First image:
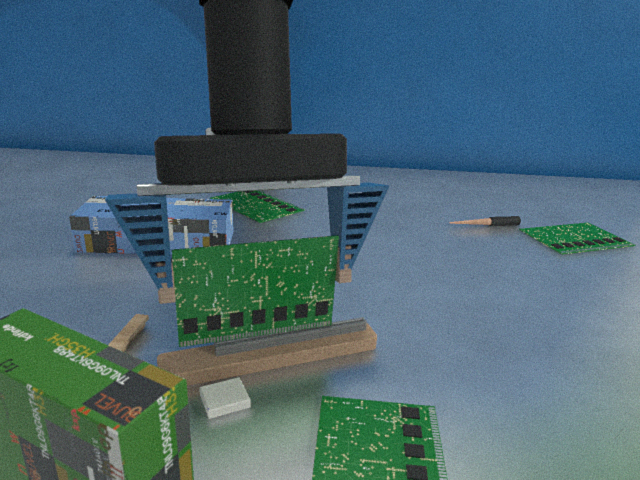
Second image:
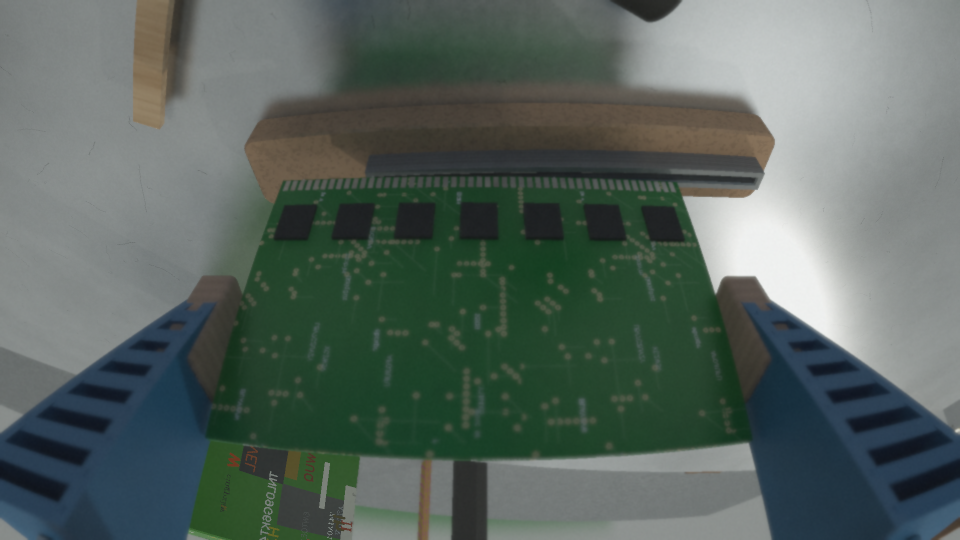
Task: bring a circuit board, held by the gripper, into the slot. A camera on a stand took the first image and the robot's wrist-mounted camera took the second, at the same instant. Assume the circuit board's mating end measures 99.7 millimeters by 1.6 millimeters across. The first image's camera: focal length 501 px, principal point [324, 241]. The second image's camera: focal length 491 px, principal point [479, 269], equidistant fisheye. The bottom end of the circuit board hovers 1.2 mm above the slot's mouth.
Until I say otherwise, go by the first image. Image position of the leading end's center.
[258, 335]
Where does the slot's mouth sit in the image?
[294, 331]
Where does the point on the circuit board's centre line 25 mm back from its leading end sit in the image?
[259, 302]
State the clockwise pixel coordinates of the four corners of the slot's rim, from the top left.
[221, 342], [359, 319], [360, 321], [221, 344]
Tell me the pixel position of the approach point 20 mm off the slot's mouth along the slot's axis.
[294, 305]
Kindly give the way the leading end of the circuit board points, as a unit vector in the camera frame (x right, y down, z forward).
[-0.06, 0.90, 0.43]
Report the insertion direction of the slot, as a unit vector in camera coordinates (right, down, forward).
[-0.05, 0.91, 0.40]
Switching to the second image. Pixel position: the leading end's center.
[480, 178]
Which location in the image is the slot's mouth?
[576, 176]
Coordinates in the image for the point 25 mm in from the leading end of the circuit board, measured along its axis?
[479, 259]
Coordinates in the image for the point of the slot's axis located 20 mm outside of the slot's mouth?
[588, 236]
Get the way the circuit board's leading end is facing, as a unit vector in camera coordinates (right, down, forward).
[0.00, -0.80, 0.60]
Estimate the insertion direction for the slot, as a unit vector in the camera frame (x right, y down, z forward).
[0.01, -0.78, 0.63]
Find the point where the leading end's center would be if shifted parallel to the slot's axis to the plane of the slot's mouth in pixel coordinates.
[480, 175]
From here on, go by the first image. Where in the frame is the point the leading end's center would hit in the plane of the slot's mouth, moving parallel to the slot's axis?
[258, 336]
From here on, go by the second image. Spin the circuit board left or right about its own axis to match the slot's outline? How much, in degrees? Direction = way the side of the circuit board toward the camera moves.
Left, 2 degrees
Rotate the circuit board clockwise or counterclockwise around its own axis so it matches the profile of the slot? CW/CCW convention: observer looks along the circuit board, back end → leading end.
Counterclockwise
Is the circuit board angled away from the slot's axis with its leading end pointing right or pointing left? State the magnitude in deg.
0 degrees
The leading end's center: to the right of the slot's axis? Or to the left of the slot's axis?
Left
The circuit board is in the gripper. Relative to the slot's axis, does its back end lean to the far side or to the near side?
Far side
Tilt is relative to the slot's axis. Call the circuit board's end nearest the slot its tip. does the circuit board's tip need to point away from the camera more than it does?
yes
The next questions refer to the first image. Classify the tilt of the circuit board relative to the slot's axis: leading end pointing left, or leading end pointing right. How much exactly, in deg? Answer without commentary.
Left, 1 degree
